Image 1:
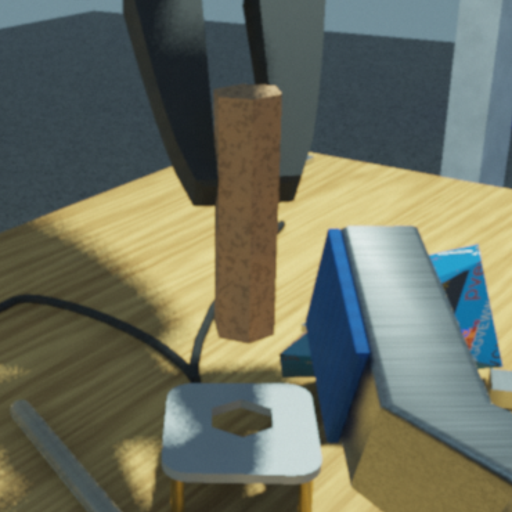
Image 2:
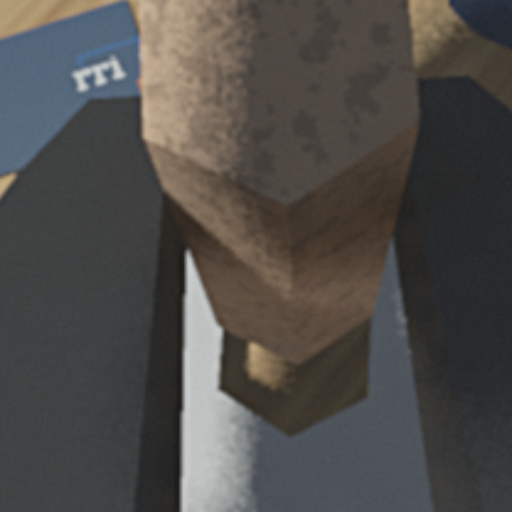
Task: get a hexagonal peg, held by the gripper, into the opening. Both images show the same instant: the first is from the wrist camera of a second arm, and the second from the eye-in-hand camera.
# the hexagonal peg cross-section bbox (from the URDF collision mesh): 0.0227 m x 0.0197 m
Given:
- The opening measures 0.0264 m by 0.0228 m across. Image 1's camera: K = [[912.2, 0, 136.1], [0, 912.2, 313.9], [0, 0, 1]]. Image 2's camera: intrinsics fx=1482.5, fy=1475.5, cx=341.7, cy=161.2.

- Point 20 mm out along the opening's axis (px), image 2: (294, 329)
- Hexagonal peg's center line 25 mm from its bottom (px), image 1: (245, 264)
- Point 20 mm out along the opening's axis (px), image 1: (242, 371)
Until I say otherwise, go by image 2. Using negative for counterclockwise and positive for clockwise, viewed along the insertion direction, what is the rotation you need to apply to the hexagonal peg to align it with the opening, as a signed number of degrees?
+7°
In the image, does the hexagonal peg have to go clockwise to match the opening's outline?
Yes.
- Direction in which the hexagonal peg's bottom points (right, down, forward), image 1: [0.04, 0.90, 0.44]
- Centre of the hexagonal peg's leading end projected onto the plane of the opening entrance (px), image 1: (243, 423)
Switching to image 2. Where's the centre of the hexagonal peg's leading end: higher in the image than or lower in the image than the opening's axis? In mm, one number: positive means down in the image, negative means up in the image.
-4
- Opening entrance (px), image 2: (295, 350)
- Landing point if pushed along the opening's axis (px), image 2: (295, 325)
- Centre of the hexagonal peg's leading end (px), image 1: (244, 329)
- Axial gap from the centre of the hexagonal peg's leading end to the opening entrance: 39 mm
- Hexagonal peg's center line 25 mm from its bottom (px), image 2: (289, 233)
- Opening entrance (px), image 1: (242, 417)
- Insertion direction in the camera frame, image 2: [-0.02, 0.27, 0.96]
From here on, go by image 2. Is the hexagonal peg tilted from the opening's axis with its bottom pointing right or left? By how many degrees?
0°
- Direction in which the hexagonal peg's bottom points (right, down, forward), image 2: [-0.02, 0.27, 0.96]
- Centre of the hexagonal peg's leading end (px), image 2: (292, 276)
